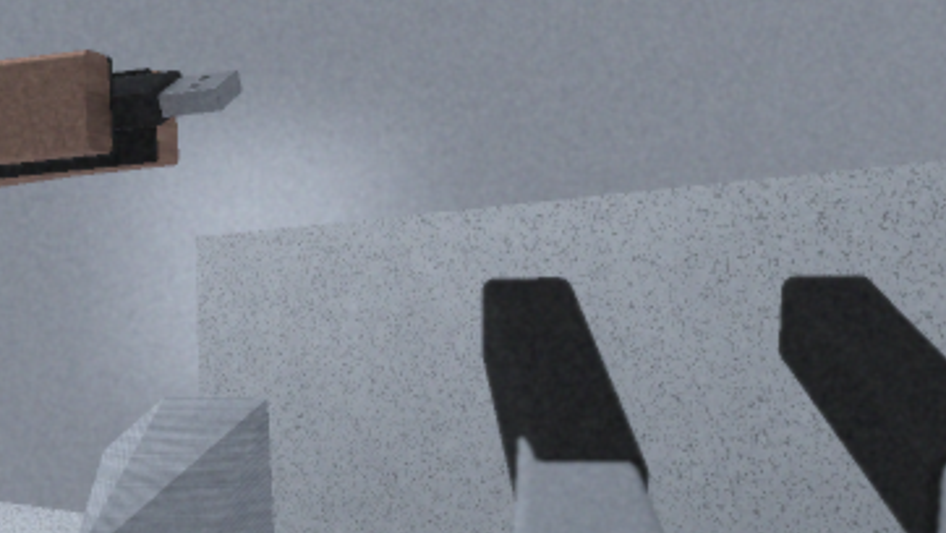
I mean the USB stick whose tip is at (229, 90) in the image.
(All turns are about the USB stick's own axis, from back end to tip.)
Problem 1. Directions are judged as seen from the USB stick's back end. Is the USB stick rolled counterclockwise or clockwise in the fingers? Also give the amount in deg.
Clockwise, 24°
